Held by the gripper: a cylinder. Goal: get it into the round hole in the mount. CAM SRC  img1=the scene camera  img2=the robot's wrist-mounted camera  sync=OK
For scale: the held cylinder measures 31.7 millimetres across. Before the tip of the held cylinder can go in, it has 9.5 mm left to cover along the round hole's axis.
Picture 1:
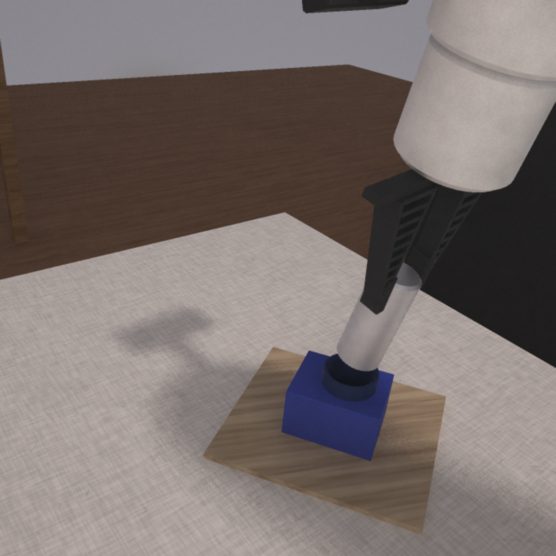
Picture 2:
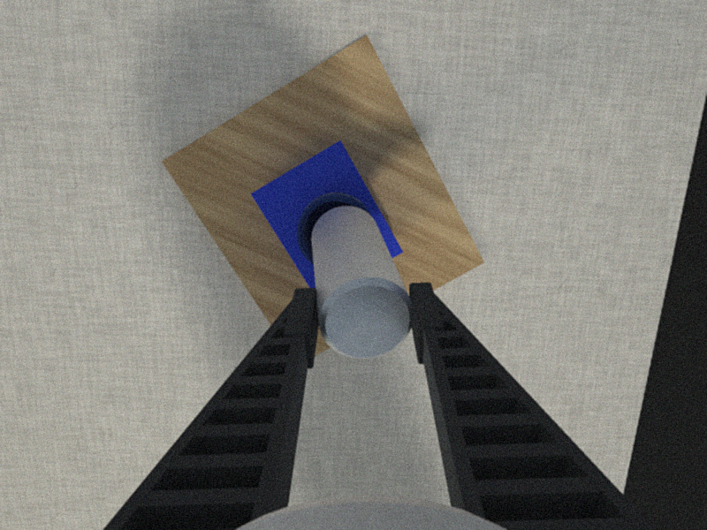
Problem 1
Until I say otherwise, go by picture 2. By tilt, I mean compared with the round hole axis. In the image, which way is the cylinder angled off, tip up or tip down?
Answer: Tip up
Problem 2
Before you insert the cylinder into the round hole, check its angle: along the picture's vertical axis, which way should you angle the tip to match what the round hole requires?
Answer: Down
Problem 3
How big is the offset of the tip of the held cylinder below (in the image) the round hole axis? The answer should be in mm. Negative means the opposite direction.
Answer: -0.4
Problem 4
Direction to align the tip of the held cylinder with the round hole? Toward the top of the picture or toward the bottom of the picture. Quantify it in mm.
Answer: 0.4 mm down
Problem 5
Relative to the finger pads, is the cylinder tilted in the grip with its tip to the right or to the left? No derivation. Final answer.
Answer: Left
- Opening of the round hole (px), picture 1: (351, 369)
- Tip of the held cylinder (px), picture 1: (357, 356)
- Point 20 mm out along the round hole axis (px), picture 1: (355, 346)
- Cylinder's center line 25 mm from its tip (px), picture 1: (370, 329)
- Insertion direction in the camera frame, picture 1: [-0.08, 0.86, 0.50]
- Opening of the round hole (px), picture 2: (336, 234)
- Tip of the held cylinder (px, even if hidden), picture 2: (345, 236)
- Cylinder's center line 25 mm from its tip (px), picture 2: (351, 259)
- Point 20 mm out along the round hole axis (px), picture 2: (336, 242)
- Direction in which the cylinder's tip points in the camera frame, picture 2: [-0.12, -0.43, 0.89]
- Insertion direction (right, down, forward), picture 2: [-0.04, -0.24, 0.97]
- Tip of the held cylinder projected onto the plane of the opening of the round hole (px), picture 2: (344, 233)
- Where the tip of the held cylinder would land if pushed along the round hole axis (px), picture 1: (355, 367)
